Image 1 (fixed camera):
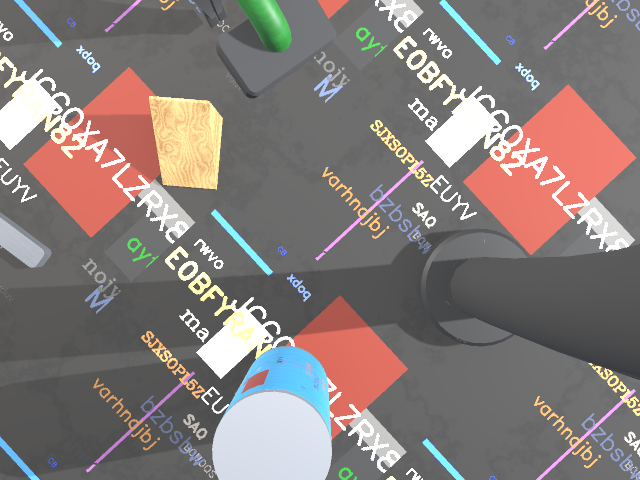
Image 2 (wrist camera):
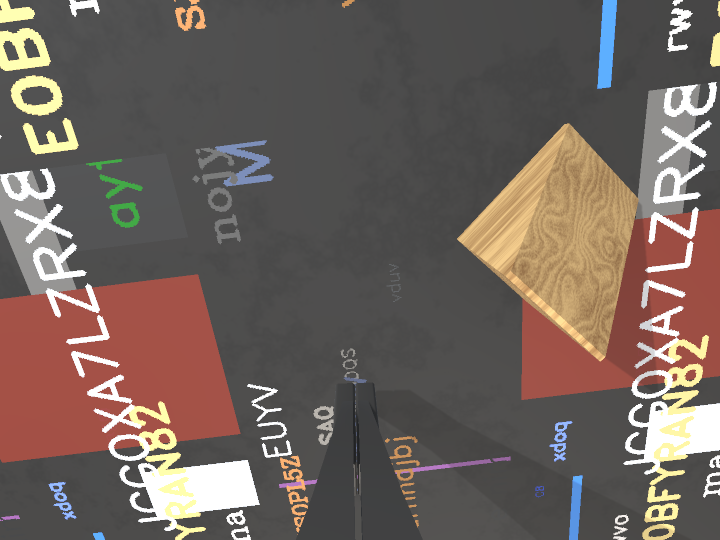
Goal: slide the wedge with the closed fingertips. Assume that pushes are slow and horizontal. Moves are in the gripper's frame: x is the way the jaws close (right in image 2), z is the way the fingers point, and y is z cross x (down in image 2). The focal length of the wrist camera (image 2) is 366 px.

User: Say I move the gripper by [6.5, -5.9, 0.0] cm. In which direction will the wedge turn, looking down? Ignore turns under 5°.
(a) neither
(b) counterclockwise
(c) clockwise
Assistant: a

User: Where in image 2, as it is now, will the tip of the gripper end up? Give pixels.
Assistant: [526, 257]

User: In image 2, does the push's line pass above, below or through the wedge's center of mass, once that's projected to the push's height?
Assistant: Through it

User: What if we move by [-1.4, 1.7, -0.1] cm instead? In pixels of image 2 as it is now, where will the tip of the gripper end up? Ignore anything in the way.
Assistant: [324, 433]

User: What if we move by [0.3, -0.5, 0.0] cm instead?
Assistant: [361, 385]
